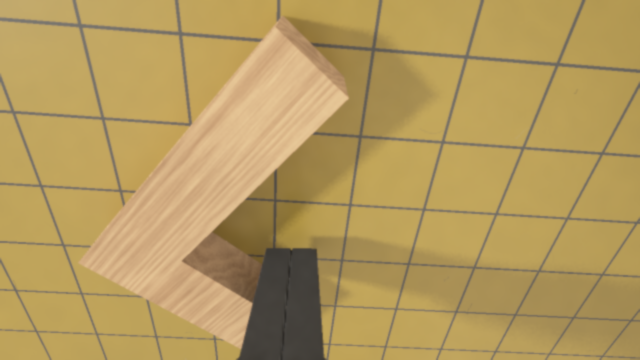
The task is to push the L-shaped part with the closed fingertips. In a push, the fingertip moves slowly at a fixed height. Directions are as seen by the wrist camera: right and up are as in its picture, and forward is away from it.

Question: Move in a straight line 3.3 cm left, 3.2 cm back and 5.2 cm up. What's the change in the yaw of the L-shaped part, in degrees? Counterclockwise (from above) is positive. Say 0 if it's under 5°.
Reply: 30

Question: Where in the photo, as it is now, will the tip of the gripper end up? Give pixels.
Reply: (165, 107)

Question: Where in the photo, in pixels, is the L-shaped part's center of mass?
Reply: (209, 213)
